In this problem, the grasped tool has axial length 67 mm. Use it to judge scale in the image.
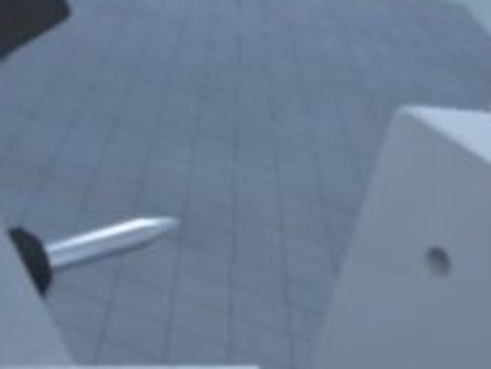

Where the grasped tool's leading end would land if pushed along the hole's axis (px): (401, 233)
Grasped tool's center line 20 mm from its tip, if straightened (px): (49, 214)
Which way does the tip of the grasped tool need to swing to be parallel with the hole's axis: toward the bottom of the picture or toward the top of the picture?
Down
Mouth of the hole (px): (437, 262)
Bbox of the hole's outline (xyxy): [425, 246, 450, 278]
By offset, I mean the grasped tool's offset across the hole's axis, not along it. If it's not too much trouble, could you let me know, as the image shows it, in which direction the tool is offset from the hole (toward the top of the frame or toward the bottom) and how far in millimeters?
Toward the top of the frame, 4 mm
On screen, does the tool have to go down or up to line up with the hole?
Down
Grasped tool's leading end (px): (179, 221)
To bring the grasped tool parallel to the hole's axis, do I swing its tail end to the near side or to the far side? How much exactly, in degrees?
Near side, 6.6°
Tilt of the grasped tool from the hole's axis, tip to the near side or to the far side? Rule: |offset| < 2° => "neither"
Near side
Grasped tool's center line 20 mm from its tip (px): (49, 258)
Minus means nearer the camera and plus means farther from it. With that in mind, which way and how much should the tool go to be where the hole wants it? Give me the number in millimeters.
-6 mm
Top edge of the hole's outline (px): (435, 246)
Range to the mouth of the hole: 15.5 cm
